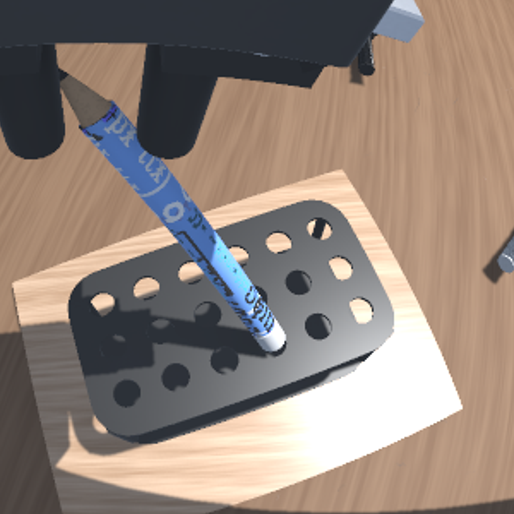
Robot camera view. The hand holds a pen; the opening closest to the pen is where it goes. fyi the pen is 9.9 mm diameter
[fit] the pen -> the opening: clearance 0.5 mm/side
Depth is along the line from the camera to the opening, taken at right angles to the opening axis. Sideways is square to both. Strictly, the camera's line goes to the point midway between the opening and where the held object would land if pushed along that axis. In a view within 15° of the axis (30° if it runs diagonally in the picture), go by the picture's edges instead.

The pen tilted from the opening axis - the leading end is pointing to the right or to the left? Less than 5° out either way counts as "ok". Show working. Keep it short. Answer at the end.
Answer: Leading end at (273, 340)
50 mm back along its center line: (212, 257)
If it were straight, that would be at (291, 284)
The difference has a component of 85.3 px to the left
At about 3.59 px/mm, that's 85.3 / 3.59 = 23.8 mm
Its tail end leans asin(23.8 / 50) = 28° that way, so its leading end points to the right
So: right
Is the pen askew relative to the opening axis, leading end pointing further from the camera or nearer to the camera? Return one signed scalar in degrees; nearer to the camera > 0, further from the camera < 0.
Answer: 5
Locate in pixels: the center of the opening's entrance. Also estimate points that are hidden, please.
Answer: (272, 343)
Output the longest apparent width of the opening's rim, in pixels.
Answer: 28 px
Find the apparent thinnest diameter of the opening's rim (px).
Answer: 27 px
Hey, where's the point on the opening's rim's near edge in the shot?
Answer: (268, 356)
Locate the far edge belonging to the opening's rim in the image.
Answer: (276, 330)
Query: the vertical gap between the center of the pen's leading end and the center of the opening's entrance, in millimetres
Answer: 4.2 mm
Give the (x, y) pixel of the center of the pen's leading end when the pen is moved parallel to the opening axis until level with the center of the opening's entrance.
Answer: (272, 344)
